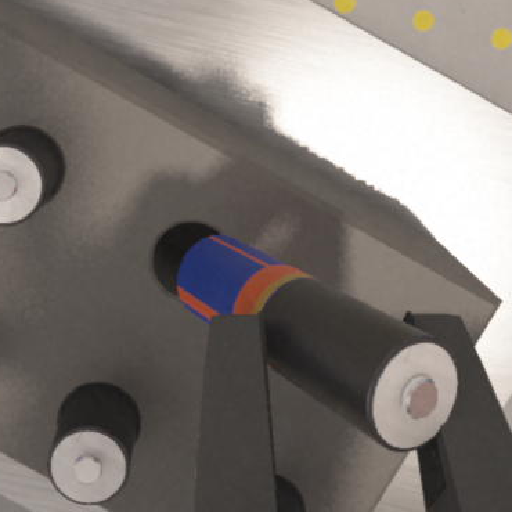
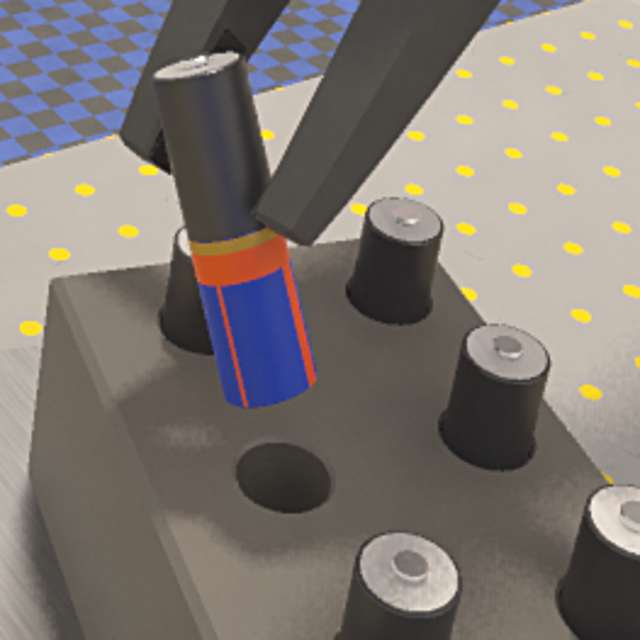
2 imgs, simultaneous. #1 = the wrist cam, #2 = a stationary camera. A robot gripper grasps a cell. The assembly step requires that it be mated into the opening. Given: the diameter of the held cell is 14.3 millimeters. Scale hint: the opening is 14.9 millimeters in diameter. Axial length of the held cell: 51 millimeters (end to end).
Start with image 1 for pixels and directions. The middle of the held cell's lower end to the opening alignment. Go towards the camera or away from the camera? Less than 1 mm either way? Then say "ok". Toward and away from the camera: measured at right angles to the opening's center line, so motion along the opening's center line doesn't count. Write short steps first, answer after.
Image 1: tip at (213,275), opening at (191,261)
Image 2: tip at (271,387), opening at (284,473)
Let g be the gap along the axis, d the offset away from image 1's camera, and s the offset to the right in image 1
s ≈ 3.8 mm
In image 1 it looks 2.2 mm out along the axis: 0.28 g + 0.96 d - 0.04 s = 2.2
In image 2 it looks 11.3 mm out along the axis: 0.75 g + 0.58 d + 0.32 s = 11.3
Solving: g = 14.9 mm, d = -1.9 mm
Answer: away

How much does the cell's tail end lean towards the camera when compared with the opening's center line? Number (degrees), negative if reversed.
-2

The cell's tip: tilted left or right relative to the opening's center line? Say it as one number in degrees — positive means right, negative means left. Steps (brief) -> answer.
Tip at (213,275)
50 mm back along its center line: (416,395)
If it were straight, that would be at (221,407)
The difference has a component of 201.6 px right
At about 8.66 px/mm, that's 201.6 / 8.66 = 23.3 mm
Its tail end leans asin(23.3 / 50) = 28° that way, so its tip points left
Answer: -28

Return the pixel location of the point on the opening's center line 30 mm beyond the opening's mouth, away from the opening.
(190,317)

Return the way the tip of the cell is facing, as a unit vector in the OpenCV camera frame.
[-0.45, -0.10, 0.89]

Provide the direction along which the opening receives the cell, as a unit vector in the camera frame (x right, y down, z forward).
[0.02, -0.09, 1.00]

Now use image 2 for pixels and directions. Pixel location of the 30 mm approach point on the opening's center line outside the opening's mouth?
(314,312)

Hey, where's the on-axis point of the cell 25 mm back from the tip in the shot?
(234,227)

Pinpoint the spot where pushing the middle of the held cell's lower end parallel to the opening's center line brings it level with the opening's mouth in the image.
(257,466)

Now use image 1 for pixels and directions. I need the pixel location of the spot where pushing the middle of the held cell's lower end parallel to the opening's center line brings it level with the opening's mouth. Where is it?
(212,251)
